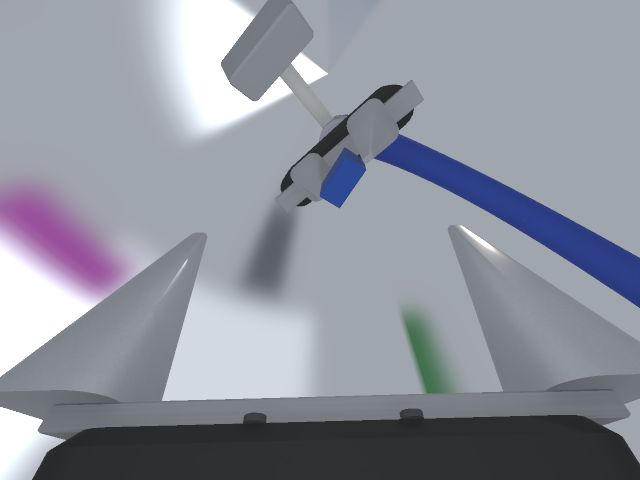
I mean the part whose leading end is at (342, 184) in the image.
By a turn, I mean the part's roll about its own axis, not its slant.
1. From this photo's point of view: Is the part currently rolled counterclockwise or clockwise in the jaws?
counterclockwise
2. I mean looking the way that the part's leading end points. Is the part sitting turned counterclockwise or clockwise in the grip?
clockwise
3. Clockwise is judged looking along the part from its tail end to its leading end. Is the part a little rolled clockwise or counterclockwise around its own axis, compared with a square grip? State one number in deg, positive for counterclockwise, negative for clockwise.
-18.3
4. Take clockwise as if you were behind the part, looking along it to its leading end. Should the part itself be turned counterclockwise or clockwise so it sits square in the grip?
counterclockwise
